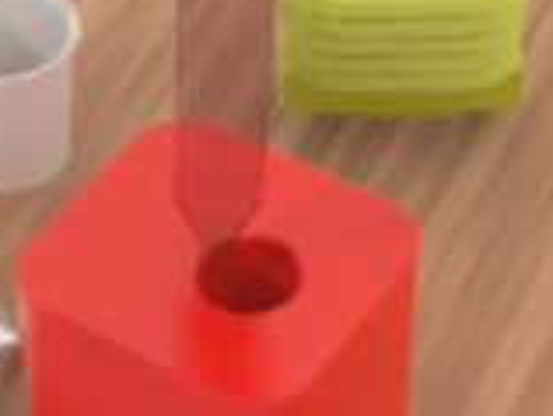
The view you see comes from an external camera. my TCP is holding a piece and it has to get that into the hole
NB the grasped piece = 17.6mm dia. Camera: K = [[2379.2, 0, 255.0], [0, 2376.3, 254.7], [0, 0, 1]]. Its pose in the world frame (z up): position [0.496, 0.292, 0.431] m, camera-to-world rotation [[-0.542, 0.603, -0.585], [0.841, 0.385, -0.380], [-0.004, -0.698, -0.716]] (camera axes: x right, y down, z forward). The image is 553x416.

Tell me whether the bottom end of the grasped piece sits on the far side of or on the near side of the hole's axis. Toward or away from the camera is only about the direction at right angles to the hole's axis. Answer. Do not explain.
far side

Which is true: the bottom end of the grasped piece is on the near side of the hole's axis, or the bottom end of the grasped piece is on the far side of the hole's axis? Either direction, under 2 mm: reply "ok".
far side

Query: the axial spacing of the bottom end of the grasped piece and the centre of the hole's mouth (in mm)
2 mm

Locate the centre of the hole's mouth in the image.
[248, 273]

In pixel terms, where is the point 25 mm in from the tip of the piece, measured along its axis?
[219, 159]

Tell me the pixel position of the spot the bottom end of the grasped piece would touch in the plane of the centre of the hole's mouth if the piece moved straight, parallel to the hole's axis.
[216, 257]

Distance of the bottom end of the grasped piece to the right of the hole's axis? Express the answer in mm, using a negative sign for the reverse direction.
-7

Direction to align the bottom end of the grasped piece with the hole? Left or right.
right

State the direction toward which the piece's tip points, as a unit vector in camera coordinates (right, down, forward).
[-0.04, 0.72, 0.70]

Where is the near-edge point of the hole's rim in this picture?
[249, 312]

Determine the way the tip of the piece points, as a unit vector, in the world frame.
[0.05, -0.02, -1.00]

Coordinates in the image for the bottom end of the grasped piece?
[215, 251]

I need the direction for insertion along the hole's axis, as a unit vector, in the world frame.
[0.00, 0.00, -1.00]

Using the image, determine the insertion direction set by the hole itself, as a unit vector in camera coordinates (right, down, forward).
[0.00, 0.70, 0.72]

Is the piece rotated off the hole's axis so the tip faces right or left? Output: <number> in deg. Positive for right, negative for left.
-3

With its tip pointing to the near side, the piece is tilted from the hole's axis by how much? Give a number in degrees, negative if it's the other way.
1

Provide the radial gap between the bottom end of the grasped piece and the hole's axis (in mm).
8 mm
